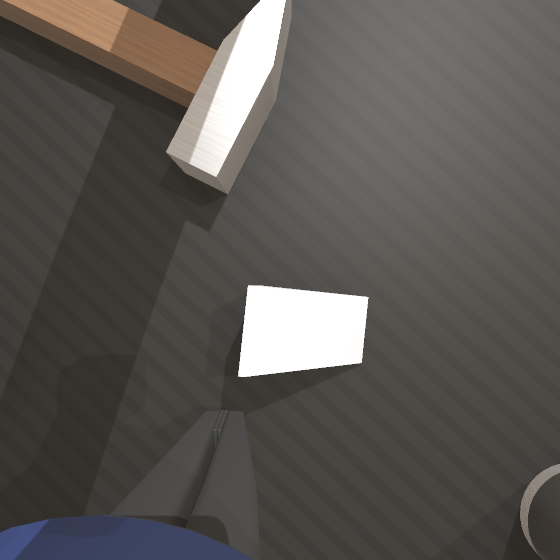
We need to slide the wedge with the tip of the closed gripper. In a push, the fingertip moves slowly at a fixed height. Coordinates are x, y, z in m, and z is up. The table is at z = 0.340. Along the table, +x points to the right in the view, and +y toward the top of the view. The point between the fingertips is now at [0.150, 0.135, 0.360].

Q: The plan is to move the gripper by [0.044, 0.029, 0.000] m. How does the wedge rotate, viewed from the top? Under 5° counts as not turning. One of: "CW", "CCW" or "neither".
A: CCW

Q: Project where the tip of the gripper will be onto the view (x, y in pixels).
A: [321, 359]

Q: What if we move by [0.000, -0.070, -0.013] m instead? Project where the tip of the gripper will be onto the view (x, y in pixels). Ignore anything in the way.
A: [229, 551]

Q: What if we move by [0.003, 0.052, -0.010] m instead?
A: [235, 306]

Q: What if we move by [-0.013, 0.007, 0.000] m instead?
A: [197, 406]

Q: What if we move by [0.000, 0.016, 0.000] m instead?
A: [225, 386]
